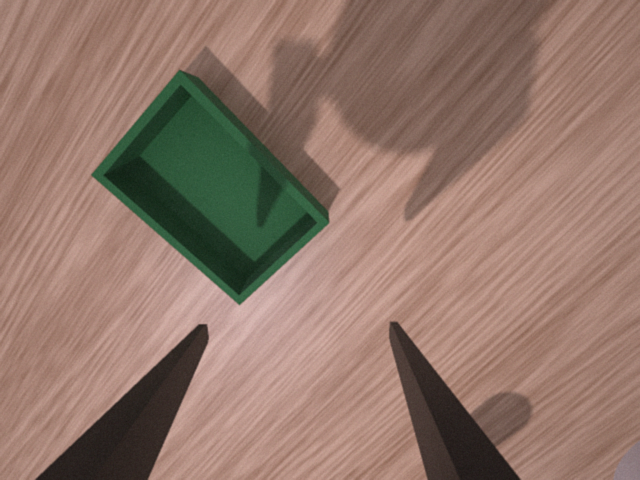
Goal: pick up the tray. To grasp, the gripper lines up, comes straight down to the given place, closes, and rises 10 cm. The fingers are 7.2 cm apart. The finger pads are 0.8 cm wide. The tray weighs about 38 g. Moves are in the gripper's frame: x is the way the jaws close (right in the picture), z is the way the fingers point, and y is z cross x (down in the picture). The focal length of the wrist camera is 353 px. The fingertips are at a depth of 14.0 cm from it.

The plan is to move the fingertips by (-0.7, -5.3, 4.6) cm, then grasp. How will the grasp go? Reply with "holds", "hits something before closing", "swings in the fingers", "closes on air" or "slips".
holds

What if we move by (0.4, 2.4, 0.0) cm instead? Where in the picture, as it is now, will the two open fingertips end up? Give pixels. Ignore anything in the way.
(223, 381) and (395, 380)

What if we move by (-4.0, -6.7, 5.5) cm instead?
(144, 150) and (291, 148)
